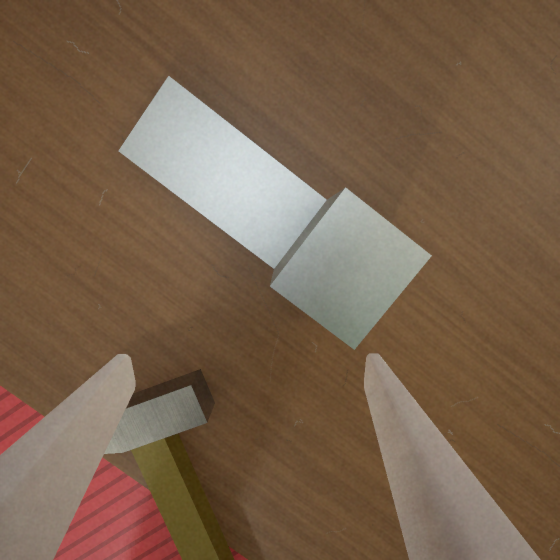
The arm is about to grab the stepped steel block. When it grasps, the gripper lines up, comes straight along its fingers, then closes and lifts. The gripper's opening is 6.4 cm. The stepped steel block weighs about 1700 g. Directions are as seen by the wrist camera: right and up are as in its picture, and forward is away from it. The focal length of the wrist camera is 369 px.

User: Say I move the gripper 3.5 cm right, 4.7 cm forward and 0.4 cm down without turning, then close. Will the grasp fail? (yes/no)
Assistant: yes

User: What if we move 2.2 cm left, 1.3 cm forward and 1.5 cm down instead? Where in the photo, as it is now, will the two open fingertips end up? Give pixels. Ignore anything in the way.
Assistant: (78, 409) and (283, 409)
